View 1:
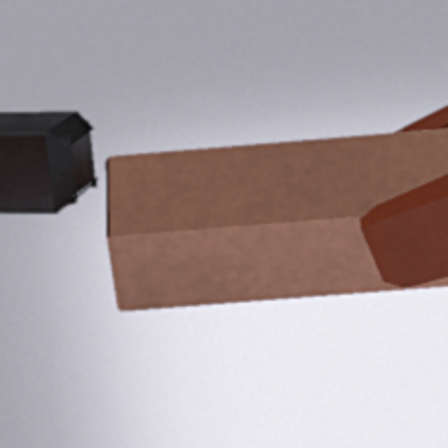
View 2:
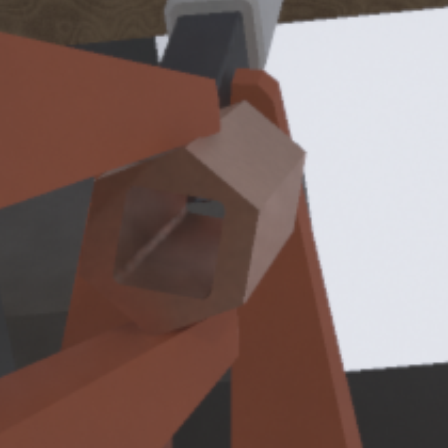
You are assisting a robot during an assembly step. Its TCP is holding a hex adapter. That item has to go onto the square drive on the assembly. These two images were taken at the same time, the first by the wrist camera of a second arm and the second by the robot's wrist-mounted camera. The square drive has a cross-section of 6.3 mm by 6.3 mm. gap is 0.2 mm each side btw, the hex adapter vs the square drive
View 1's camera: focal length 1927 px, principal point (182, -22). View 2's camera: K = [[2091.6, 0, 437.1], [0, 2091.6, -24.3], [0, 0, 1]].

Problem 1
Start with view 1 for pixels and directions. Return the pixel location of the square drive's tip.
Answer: (83, 161)
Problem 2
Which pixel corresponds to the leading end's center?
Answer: (116, 231)
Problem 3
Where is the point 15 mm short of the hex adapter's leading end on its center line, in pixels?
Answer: (317, 215)
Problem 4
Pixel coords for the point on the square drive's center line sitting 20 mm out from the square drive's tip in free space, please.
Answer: (343, 161)
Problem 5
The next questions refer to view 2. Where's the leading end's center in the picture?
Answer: (232, 178)
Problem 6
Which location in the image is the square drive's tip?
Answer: (169, 176)
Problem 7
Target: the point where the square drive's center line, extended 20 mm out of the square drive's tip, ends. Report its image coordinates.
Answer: (131, 291)
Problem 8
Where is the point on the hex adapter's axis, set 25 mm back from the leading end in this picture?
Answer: (181, 230)
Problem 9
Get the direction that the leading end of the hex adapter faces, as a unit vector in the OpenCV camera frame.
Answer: [0.04, -0.05, 1.00]
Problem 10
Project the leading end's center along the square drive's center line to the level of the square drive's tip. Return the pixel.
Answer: (234, 168)
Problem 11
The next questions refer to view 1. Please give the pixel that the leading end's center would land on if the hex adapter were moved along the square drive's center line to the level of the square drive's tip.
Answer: (93, 231)
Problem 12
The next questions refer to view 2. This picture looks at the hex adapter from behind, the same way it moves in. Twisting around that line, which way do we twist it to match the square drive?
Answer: Counterclockwise.
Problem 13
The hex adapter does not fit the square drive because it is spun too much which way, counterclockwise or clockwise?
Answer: clockwise
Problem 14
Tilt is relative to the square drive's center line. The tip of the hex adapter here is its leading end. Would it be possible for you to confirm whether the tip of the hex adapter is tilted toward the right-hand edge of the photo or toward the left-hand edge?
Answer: It is tilted toward the right-hand edge.
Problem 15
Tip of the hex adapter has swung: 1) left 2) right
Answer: 2
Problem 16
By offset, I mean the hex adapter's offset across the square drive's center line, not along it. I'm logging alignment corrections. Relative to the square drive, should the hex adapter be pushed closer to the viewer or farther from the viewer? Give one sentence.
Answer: It should be pushed farther from the viewer.
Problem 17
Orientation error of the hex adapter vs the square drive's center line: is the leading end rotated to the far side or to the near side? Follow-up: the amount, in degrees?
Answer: Far side, 16 degrees
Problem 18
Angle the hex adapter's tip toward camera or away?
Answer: toward
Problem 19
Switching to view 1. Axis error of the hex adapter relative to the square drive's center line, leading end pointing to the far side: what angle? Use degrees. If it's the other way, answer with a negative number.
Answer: -16
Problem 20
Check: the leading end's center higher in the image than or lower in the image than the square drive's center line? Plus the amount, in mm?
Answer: Lower, 5 mm
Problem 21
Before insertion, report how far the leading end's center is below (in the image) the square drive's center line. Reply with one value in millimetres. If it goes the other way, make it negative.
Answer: 5
